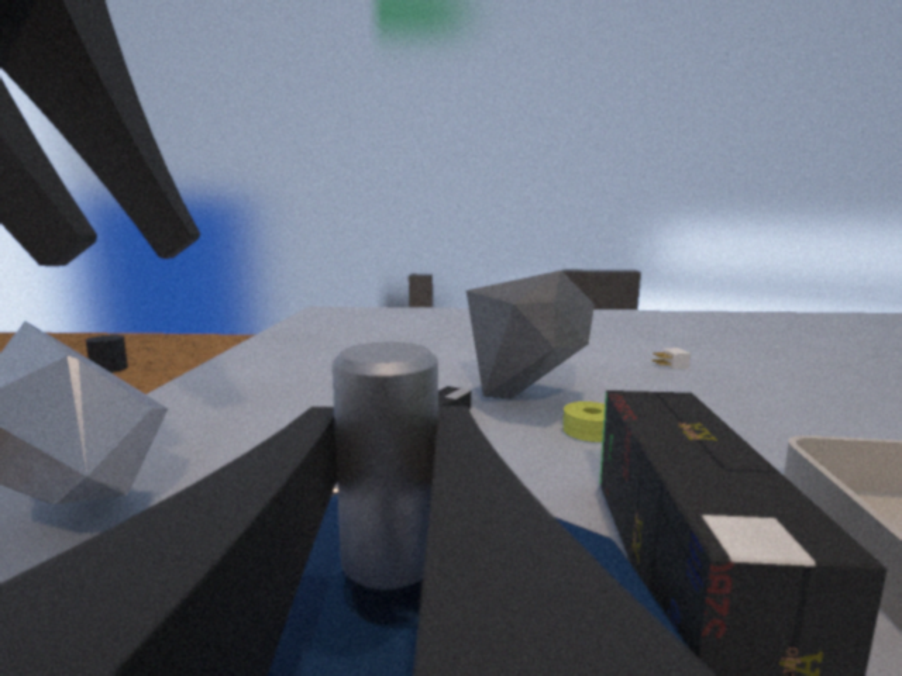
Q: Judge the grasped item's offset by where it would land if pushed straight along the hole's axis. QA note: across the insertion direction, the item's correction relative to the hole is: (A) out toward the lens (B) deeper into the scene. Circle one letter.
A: A
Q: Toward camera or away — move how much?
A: 2.9 mm toward the camera.
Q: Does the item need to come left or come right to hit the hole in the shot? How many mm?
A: Right, 3.7 mm
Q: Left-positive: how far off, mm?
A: 3.7 mm
